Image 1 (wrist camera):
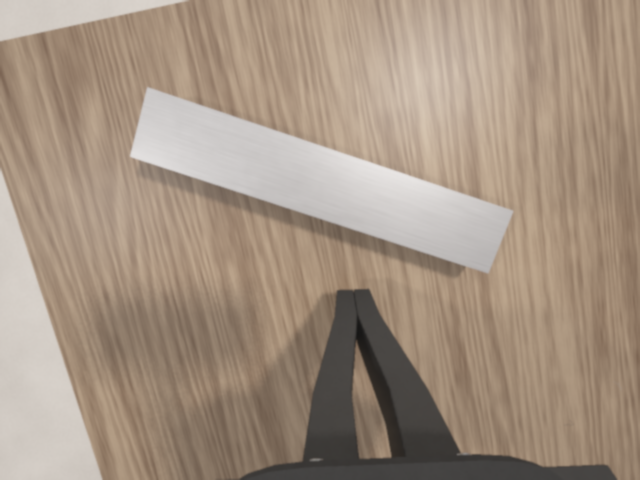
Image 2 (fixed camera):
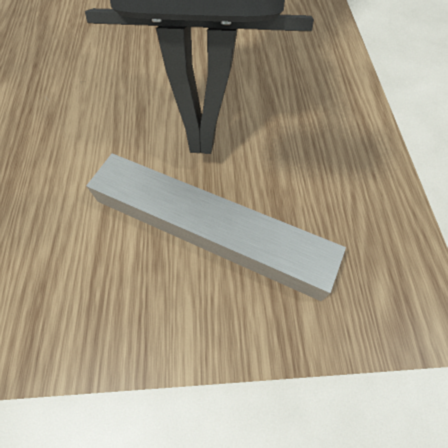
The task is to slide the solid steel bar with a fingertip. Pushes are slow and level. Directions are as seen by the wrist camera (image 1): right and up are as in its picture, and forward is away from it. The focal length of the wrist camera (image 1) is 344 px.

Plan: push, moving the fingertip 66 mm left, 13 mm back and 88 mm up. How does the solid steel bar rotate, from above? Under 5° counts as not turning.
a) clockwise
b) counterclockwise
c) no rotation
a

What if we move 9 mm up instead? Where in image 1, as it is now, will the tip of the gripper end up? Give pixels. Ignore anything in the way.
(352, 283)

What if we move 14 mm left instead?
(321, 303)

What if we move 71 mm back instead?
(380, 356)
